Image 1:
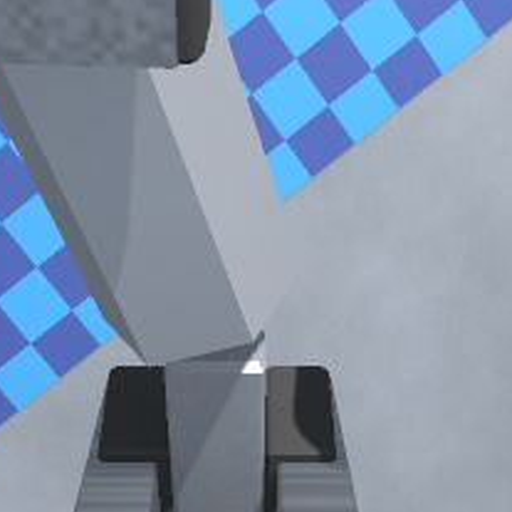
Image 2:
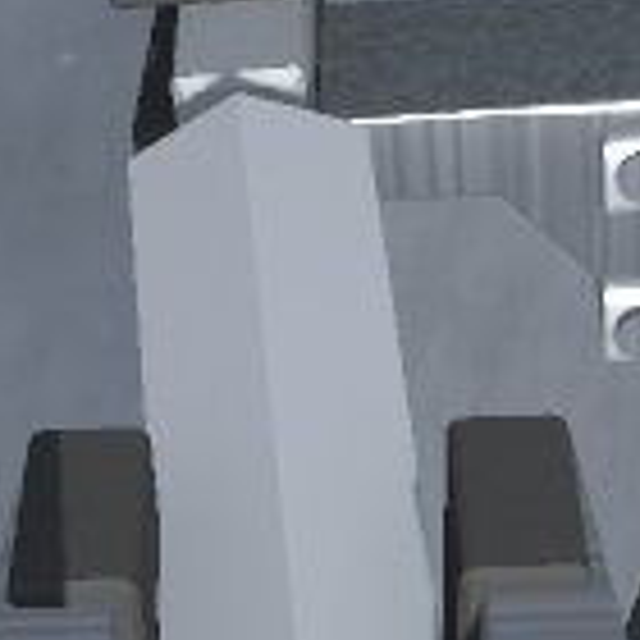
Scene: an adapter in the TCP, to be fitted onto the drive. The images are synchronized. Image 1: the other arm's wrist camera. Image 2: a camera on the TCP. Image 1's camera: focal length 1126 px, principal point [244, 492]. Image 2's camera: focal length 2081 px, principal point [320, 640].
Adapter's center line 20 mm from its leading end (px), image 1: [122, 106]
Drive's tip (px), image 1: [215, 335]
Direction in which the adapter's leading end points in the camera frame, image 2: [-0.10, -0.85, 0.51]
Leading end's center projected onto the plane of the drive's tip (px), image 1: [202, 339]

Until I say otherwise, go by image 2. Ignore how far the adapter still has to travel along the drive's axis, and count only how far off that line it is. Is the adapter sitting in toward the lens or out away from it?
out

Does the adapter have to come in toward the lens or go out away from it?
in
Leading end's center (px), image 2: [255, 187]

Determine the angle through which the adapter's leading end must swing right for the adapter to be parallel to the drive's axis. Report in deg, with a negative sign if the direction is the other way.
6

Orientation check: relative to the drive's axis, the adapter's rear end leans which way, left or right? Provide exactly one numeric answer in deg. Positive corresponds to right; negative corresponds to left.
6
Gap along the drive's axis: 5.0 mm
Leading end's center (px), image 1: [201, 296]
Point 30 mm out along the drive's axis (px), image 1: [208, 22]
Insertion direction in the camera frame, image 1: [0.00, 0.70, 0.72]
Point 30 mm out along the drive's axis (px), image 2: [236, 383]
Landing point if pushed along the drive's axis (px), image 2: [256, 151]

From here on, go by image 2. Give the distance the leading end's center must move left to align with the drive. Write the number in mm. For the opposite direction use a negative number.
0.9

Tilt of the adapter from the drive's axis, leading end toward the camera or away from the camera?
Toward

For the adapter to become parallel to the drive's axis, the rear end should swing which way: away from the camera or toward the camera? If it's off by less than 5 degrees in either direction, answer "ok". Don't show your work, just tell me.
Toward
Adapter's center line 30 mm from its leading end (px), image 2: [293, 539]
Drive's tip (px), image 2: [244, 137]

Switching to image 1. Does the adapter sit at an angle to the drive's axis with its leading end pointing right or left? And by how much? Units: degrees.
Right, 17 degrees
